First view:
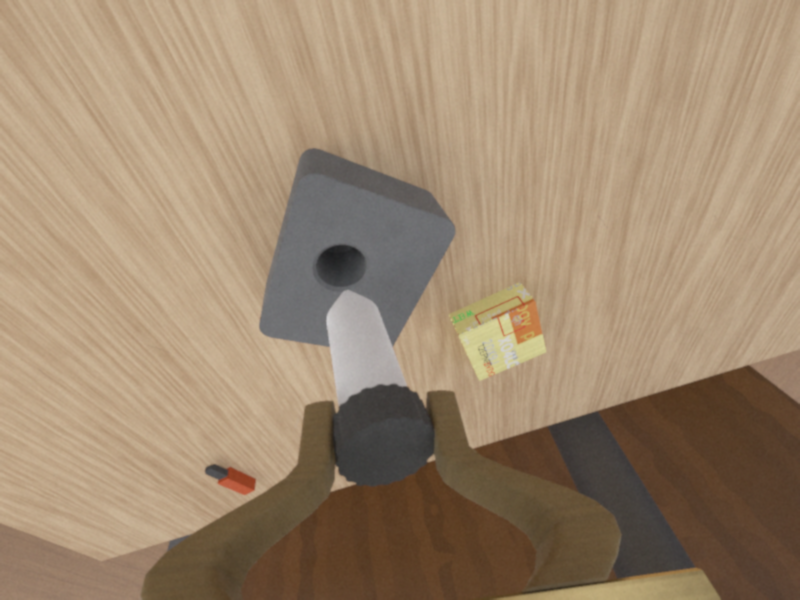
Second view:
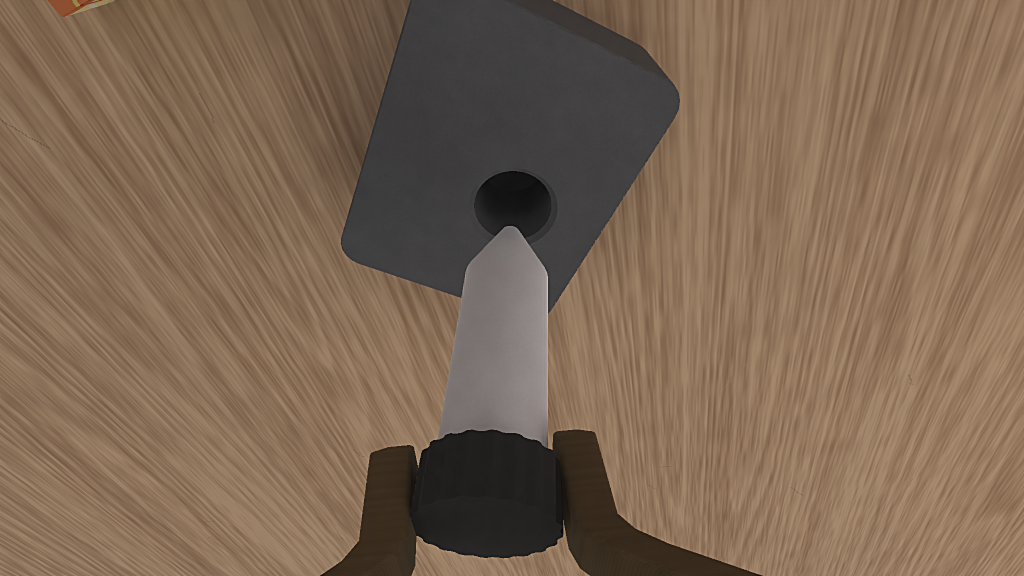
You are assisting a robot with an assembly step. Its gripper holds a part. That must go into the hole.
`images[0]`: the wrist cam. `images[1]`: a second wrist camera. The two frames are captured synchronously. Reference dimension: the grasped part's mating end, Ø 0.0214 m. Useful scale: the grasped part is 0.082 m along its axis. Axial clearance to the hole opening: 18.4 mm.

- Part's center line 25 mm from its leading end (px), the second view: (505, 295)
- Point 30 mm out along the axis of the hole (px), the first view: (346, 306)
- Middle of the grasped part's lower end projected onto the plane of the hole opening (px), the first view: (344, 273)

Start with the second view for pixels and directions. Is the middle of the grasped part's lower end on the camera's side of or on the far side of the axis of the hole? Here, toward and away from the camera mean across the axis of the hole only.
Camera's side

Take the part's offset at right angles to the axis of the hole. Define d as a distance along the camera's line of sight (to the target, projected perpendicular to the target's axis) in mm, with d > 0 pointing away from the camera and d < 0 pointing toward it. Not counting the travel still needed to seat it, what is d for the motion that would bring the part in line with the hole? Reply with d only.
2.7
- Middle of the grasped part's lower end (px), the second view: (510, 233)
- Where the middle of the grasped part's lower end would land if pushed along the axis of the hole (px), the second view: (510, 202)

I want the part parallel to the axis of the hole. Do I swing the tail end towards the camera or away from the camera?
Towards
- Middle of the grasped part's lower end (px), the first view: (347, 295)
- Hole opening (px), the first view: (342, 268)
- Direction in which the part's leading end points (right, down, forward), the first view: [-0.25, -0.50, 0.83]
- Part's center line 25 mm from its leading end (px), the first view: (355, 326)
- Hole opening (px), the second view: (512, 209)

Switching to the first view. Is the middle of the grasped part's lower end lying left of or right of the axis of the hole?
Right

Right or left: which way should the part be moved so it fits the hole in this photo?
left

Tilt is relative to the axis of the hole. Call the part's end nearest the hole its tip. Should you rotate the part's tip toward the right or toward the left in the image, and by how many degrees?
Toward the right, 3°

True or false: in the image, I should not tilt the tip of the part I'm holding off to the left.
True
